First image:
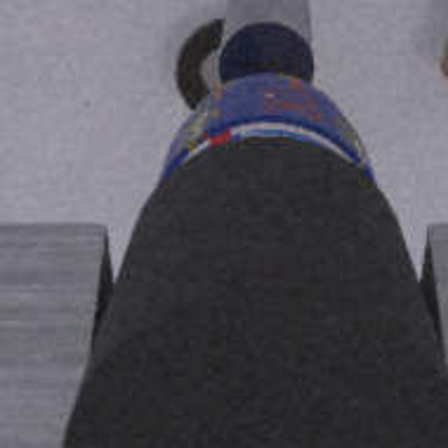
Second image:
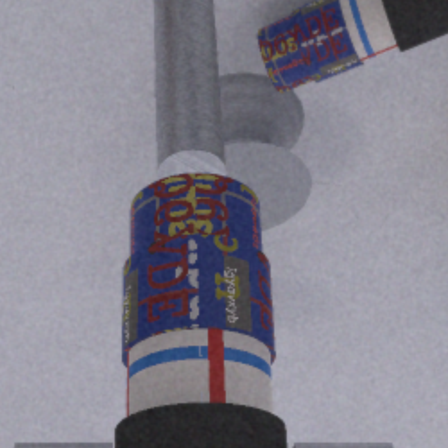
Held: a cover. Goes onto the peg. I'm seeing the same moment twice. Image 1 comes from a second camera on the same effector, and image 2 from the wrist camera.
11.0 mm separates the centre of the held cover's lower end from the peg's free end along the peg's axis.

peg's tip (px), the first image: [266, 68]
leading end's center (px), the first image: [267, 159]
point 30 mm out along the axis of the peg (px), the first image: [262, 191]
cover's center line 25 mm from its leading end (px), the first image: [267, 244]
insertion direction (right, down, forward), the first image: [0.01, -0.41, 0.91]
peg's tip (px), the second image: [191, 174]
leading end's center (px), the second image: [194, 208]
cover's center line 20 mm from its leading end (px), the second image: [198, 347]
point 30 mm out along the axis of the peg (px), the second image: [200, 352]
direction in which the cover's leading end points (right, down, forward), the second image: [0.00, -0.91, 0.40]
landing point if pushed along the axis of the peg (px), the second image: [191, 147]
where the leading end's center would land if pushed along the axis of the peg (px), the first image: [268, 117]
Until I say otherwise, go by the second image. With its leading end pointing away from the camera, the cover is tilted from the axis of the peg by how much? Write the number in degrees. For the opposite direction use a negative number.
-8
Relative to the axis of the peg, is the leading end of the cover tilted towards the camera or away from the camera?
towards
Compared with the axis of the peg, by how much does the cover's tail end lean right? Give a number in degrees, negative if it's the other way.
-1
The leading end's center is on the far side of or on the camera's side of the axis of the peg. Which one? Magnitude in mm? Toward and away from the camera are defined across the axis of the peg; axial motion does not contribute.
5.5 mm to the camera's side
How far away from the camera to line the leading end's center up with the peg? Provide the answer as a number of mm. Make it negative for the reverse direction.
5.5
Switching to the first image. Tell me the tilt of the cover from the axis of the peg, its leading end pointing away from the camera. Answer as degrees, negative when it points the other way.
8
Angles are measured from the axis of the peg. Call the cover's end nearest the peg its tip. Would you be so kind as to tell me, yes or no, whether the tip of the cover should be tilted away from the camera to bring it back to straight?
No
